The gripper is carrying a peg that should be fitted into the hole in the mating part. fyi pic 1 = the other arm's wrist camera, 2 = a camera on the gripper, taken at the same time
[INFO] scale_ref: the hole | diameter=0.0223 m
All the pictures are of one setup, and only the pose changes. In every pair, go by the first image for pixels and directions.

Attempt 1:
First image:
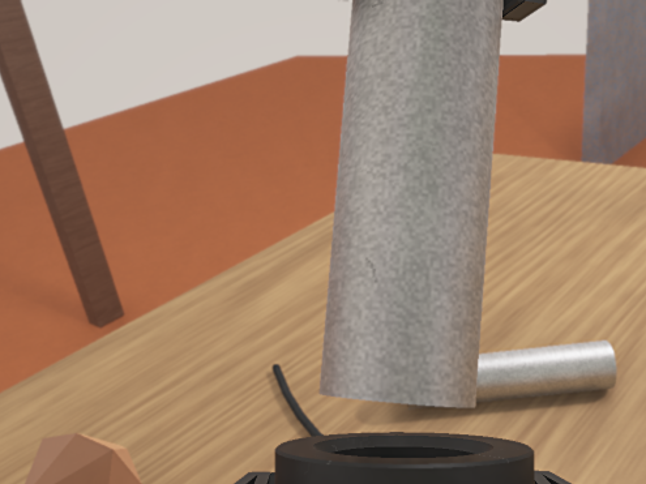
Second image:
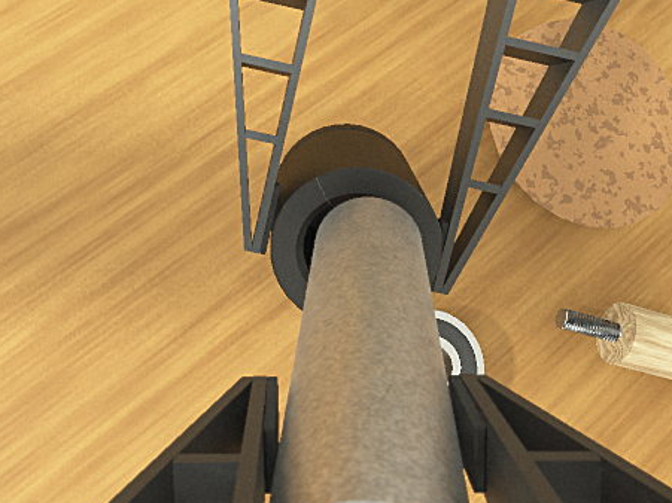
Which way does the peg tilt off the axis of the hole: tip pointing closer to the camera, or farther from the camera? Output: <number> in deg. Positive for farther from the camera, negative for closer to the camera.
-1.7
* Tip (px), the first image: [396, 400]
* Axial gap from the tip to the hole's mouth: 0.0066 m

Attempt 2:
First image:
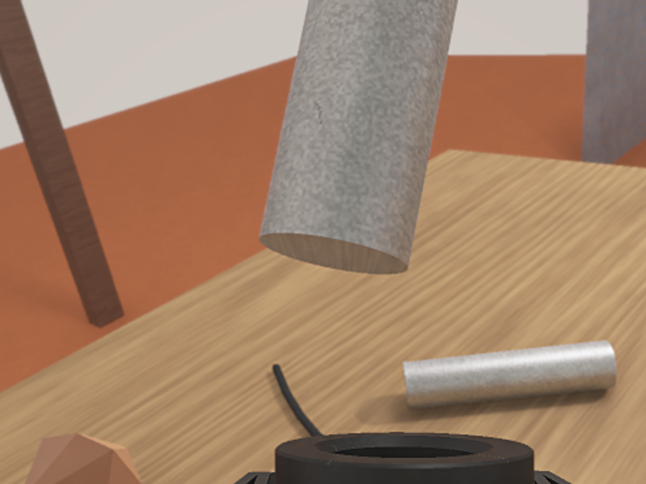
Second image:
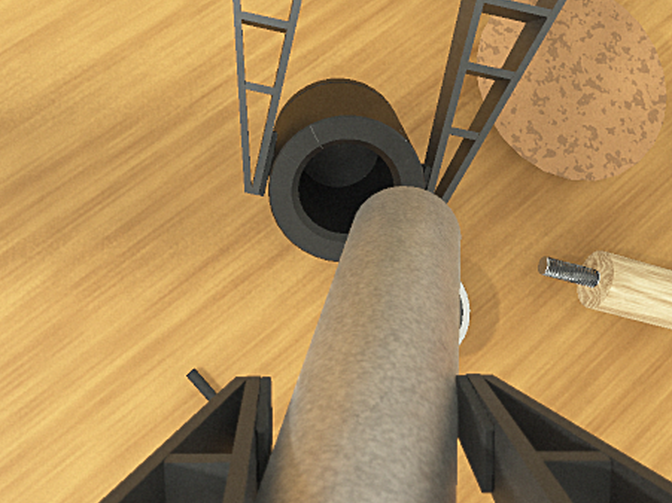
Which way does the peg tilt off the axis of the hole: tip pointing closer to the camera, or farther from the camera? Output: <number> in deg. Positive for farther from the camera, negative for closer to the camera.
-3.5
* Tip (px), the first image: [333, 255]
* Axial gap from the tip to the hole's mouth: 0.0269 m

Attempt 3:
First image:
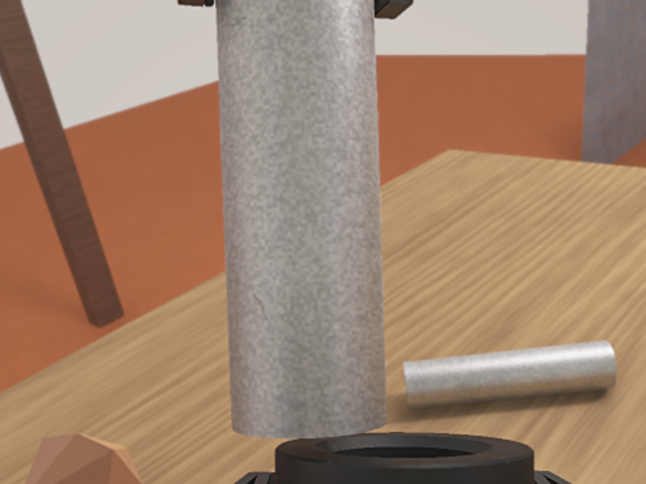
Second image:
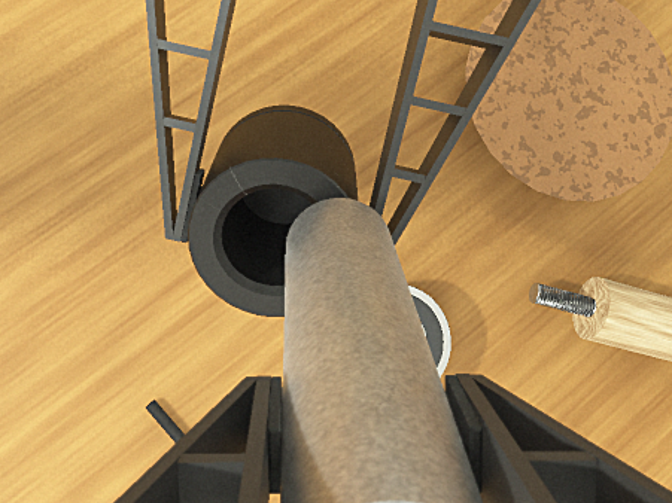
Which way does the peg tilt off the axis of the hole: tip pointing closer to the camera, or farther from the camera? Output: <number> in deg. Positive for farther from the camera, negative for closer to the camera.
4.3
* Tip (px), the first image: [309, 423]
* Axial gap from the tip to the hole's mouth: 0.0034 m

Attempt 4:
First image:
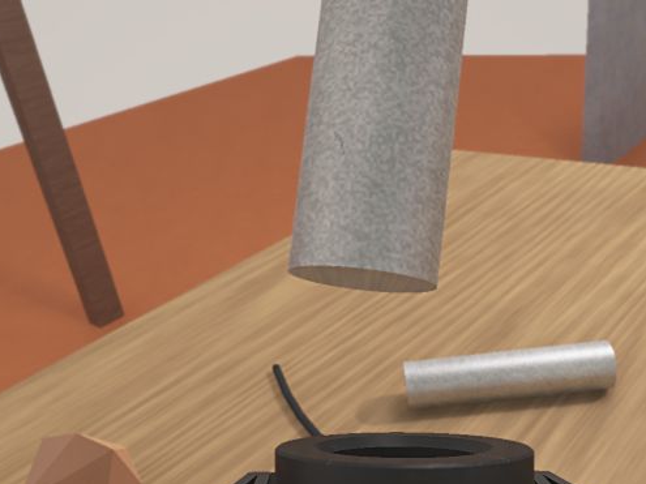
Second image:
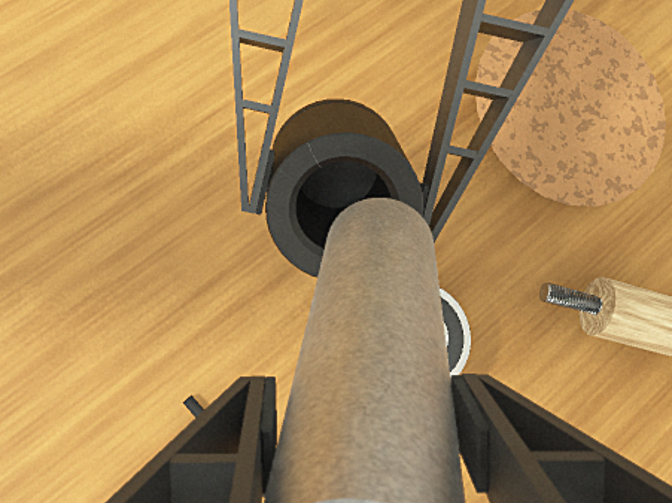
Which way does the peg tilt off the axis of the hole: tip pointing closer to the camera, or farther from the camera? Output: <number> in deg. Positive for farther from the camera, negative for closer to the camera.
-2.2
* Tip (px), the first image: [362, 280]
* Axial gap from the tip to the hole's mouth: 0.0235 m

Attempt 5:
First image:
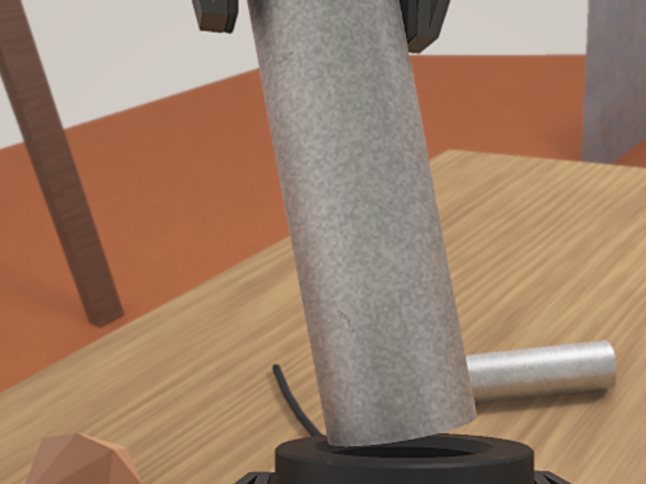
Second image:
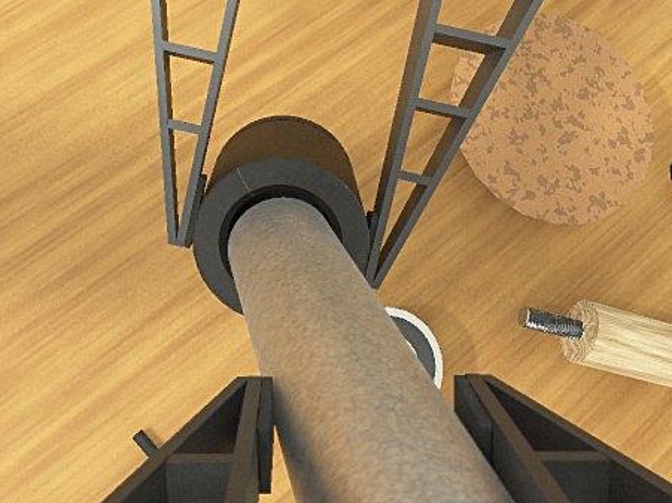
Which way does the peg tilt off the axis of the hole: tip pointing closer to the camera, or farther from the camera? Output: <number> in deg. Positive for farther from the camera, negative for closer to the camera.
2.8
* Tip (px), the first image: [401, 428]
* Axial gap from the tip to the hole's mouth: 0.0024 m

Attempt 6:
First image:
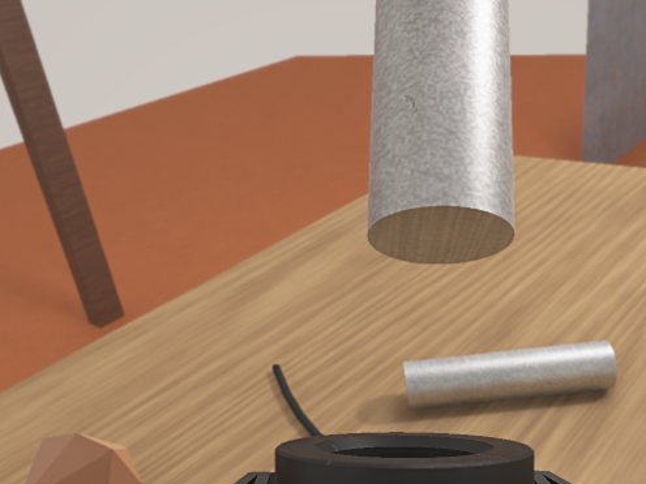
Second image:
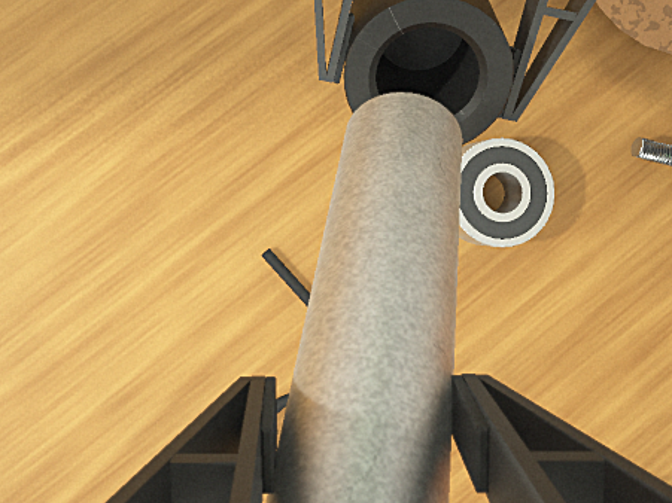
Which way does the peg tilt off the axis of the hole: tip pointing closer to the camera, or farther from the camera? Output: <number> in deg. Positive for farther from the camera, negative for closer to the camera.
-13.7
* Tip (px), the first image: [439, 237]
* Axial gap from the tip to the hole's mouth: 0.0300 m
